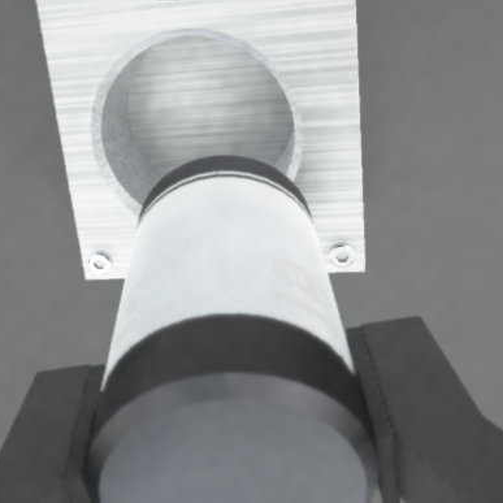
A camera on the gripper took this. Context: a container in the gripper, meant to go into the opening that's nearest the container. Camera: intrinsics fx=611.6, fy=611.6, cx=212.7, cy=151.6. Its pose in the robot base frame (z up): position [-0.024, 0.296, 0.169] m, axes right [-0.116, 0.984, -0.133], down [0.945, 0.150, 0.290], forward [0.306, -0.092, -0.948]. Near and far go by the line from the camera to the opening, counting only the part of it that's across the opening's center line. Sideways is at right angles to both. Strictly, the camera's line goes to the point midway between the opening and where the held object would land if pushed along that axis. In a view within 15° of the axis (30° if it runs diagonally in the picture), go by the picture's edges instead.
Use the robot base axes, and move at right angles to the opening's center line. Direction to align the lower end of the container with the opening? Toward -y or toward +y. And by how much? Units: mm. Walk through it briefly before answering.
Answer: Move to the right ≈ -14.3 mm, along [0.25, 0.97, 0.00]
Move further from the camera ≈ -11.7 mm, along [0.97, -0.25, 0.00]
y: -14.3 × 0.97 + -11.7 × -0.25 = -10.9 mm
=> 10.9 mm -y
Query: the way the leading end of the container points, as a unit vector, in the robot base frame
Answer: [-0.13, -0.15, -0.98]
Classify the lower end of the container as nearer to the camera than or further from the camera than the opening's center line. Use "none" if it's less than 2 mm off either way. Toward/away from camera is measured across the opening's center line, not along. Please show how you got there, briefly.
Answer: Leading end at (224, 228), opening at (194, 137)
Gap along the axis ≈ 15.6 mm
Pushed straight in, it lands at (232, 202)
Its miss has a component of 45.6 px further from the camera
Scale that way ≈ 3.91 px/mm
Offset = 45.6 / 3.91 = 11.7 mm
=> Further
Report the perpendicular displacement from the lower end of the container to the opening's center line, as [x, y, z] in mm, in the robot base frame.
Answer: [-14.9, -10.9, 0.0]
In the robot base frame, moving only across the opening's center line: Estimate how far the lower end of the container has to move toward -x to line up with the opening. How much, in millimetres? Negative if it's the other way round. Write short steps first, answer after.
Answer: Move to the right ≈ -14.3 mm, along [0.25, 0.97, 0.00]
Move further from the camera ≈ -11.7 mm, along [0.97, -0.25, 0.00]
x: -14.3 × 0.25 + -11.7 × 0.97 = -14.9 mm
=> 14.9
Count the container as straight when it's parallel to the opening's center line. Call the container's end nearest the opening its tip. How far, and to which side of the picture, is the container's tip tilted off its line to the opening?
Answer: 10° to the left
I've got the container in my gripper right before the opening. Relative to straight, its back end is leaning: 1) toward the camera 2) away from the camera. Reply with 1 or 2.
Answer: 2
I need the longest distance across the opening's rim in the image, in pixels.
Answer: 198
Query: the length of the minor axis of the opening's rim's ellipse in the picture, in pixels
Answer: 187
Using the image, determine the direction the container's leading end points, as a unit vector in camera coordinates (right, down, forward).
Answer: [0.00, -0.43, 0.90]
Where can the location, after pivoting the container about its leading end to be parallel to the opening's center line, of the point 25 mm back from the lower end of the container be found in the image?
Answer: (209, 285)
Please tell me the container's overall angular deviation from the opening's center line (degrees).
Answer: 11
